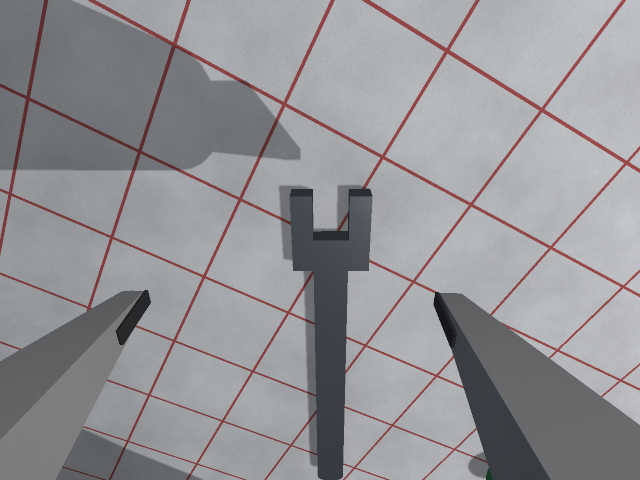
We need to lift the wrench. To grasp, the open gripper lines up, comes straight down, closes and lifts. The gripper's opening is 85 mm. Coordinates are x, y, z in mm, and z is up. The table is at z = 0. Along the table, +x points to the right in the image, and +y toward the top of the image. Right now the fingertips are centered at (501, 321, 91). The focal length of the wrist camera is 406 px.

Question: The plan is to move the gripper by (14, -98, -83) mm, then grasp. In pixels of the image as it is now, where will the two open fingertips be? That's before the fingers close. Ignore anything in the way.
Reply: (258, 352) and (402, 353)

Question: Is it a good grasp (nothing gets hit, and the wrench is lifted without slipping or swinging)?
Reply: Yes

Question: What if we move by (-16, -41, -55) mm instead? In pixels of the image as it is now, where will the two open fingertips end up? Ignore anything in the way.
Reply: (177, 300) and (359, 301)

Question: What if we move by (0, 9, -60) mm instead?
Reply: (200, 197) and (402, 198)

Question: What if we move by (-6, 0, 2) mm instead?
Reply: (126, 299) and (413, 301)

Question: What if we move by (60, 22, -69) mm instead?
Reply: (342, 160) and (544, 160)

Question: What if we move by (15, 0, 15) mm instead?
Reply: (184, 328) and (503, 330)

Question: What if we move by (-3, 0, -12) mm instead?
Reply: (154, 274) and (415, 276)

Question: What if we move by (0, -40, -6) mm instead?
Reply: (177, 378) and (415, 380)
